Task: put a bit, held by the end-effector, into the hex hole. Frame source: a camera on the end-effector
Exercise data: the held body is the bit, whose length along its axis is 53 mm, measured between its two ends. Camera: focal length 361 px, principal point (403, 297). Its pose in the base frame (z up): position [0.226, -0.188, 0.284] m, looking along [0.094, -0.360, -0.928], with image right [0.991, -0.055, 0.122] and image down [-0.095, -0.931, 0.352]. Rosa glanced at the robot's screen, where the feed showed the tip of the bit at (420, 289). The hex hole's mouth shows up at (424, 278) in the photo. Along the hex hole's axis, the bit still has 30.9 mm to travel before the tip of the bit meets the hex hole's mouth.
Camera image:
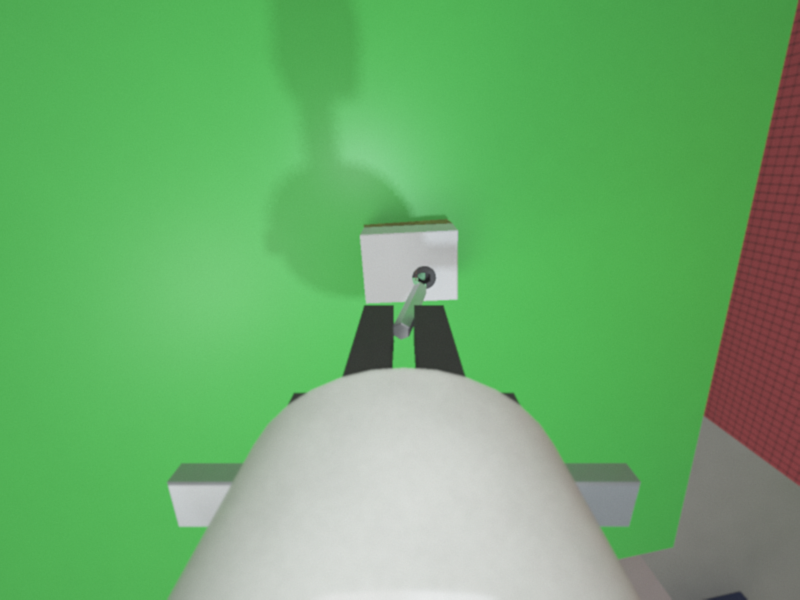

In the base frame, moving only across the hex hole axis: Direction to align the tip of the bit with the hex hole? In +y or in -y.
-y

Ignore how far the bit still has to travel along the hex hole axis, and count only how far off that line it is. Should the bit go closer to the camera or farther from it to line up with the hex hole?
Farther

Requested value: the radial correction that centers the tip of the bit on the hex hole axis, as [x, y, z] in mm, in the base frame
[3.8, -3.7, 0.5]

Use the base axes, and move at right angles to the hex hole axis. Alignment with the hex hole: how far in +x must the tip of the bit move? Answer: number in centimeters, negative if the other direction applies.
0.4

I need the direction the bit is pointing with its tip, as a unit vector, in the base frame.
[0.31, 0.00, -0.95]

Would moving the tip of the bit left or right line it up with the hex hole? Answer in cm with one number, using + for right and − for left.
0.3

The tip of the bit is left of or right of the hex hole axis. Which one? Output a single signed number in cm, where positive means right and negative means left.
-0.3

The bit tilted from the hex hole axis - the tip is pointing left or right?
right

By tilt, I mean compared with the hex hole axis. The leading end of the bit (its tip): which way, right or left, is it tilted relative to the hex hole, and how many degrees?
Right, 11°

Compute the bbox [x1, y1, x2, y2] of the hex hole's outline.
[418, 271, 430, 284]

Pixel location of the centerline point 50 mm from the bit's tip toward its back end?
(402, 328)

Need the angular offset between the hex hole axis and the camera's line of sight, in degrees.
18 deg

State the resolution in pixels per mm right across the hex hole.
1.6

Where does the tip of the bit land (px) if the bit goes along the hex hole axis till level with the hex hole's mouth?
(418, 273)

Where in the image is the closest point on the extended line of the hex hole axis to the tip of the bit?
(427, 294)

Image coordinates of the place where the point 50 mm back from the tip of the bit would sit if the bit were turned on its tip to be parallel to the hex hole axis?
(425, 328)
